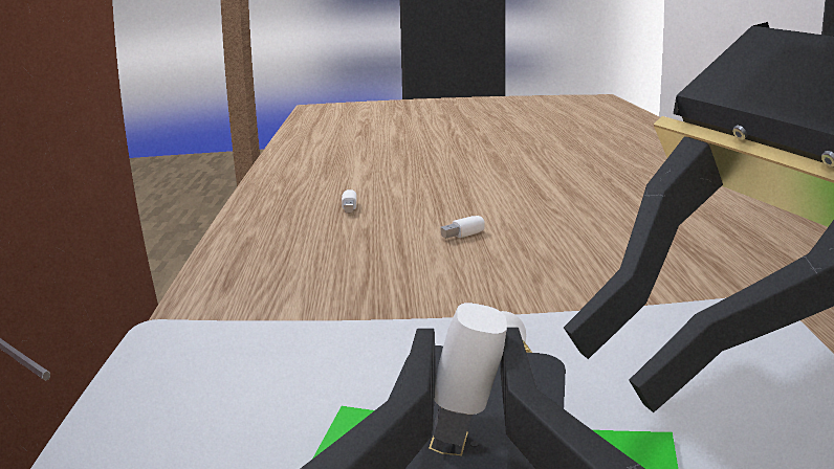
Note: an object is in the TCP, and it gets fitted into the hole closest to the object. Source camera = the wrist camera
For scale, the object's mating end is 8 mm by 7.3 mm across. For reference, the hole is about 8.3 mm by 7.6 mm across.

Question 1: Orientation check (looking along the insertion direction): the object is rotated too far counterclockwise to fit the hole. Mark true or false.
True

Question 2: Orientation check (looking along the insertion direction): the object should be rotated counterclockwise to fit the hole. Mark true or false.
False

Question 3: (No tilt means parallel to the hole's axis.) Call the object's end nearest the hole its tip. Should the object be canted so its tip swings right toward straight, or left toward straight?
Right

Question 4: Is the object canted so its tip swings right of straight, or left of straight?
Left

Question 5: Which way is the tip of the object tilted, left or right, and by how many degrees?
Left, 14 degrees
